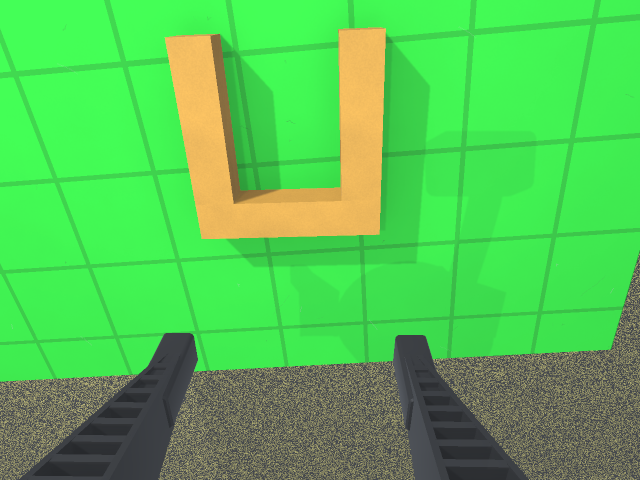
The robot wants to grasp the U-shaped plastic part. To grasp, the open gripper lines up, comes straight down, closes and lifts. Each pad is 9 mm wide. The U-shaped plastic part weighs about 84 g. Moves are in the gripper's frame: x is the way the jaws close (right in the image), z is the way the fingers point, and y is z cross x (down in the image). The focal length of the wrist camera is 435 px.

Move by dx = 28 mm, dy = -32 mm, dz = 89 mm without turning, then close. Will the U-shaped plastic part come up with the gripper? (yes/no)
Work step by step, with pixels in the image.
Open fingertips: (297, 165) and (433, 166)
Their height above the table: 25 mm
Way in: clear.
Between the pads: nothing. They close 6 mm short of it.
Answer: no

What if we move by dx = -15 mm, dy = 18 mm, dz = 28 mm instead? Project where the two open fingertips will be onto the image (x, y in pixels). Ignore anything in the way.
(183, 333) and (342, 334)

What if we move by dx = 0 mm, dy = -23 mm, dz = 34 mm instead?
(212, 235) and (386, 236)
